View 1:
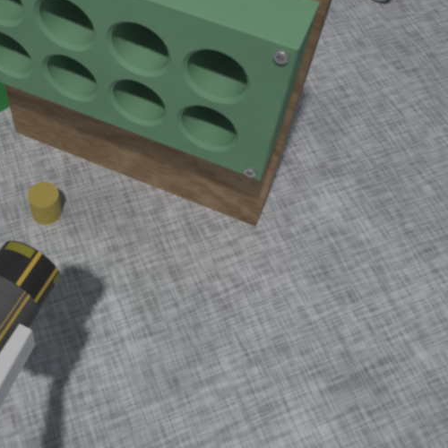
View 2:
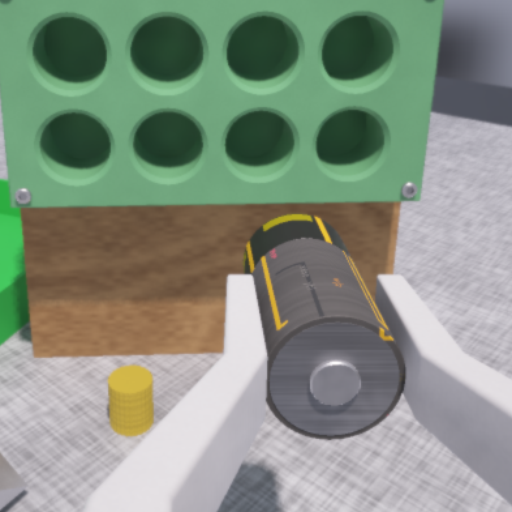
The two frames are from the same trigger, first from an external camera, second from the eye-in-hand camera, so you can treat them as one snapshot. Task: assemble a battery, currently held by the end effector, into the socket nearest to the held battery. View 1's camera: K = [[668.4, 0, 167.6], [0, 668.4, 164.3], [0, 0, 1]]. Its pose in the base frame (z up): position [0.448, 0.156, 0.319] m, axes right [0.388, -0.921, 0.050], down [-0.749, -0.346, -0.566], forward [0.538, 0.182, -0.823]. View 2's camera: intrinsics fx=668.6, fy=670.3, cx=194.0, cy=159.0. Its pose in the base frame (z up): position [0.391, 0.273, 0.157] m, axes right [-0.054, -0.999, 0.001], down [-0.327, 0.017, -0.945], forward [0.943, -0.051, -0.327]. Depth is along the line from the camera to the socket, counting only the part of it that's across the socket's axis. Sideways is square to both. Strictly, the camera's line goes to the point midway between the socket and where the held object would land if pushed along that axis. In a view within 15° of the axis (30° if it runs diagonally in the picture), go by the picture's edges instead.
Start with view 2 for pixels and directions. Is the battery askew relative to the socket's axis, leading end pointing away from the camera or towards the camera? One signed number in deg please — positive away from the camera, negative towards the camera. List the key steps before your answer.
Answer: If it were straight, the battery would be seen about 30° from end-on
It's seen about 26° from end-on
Its tail end leans 30 - 26 = 4° towards the camera, so its leading end points away from the camera
=> 4

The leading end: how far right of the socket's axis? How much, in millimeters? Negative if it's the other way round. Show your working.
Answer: Leading end at (294, 261), socket at (260, 145)
Gap along the axis ≈ 89.8 mm
Pushed straight in, it lands at (250, 149)
Its miss has a component of 10.5 px left
Scale that way ≈ 2.65 px/mm
Offset = 10.5 / 2.65 = 4.0 mm
=> -4.0

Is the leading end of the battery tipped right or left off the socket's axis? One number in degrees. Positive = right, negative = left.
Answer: 1
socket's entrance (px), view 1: (137, 103)
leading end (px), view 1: (32, 261)
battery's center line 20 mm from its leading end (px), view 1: (3, 302)
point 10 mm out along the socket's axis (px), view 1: (127, 118)
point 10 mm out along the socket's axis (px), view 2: (264, 154)
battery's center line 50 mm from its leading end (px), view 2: (334, 380)
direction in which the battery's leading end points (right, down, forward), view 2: [0.00, -0.28, 0.96]
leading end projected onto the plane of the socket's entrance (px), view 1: (129, 102)

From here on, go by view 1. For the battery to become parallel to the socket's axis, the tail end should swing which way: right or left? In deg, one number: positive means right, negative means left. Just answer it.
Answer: 3
